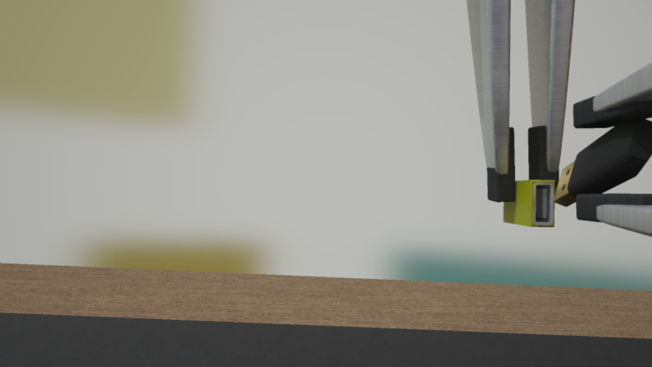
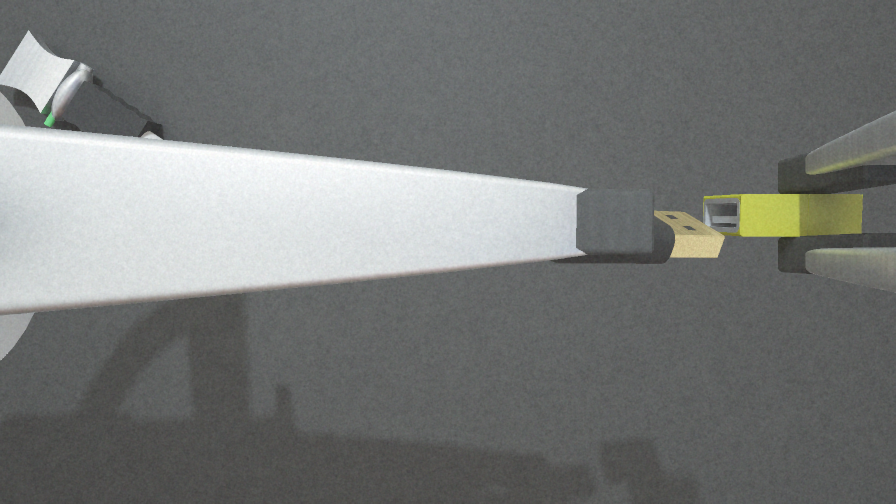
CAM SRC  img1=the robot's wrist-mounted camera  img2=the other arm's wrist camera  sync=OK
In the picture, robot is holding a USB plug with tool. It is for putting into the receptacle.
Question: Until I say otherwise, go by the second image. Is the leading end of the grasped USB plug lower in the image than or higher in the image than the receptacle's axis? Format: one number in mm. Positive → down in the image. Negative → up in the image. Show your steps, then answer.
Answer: Leading end at [700, 234], receptacle at [720, 215]
Gap along the axis ≈ 6.6 mm
Pushed straight in, it lands at [733, 234]
Its miss has a component of 18.9 px down in the image
Scale that way ≈ 5.1 px/mm
Offset = 18.9 / 5.1 = 3.7 mm
So: +3.7
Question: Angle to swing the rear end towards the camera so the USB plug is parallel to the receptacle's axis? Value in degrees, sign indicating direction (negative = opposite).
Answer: -16
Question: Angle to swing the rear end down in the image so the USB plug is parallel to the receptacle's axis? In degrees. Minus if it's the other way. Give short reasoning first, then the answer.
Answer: Leading end at [700, 234]
10 mm back along its center line: [657, 233]
If it were straight, that would be at [649, 234]
The difference has a component of 1.4 px up in the image
At about 5.31 px/mm, that's 1.4 / 5.31 = 0.3 mm
Its rear end leans asin(0.3 / 10) = 2° that way, so its leading end points down in the image
So: +2
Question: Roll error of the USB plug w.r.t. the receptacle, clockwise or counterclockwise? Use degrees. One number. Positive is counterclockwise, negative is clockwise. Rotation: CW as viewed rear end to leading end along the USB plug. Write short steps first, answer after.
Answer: Across its leading end, its midline runs from [697, 244] to [704, 223]
Matched to the receptacle, that would run from [700, 245] to [701, 222]
So it's rolled about 22° clockwise
So: -22
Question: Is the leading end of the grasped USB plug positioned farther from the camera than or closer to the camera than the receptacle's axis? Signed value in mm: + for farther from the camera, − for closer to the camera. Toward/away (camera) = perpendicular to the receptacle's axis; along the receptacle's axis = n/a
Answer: -5.1
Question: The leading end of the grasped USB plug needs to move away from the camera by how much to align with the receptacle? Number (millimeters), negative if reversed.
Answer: +5.1
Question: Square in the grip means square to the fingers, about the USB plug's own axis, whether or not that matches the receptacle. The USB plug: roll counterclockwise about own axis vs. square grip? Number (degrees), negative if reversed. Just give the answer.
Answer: -24
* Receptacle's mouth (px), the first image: [543, 203]
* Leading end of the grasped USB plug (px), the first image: [564, 187]
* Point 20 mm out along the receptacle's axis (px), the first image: [575, 205]
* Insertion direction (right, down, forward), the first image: [0.01, 0.02, 1.00]
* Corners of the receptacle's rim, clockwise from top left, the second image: [705, 203], [737, 202], [736, 227], [705, 226]
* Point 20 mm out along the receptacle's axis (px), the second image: [623, 215]
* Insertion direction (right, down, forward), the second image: [1.00, 0.00, 0.07]
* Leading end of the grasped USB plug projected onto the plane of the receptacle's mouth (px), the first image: [554, 188]
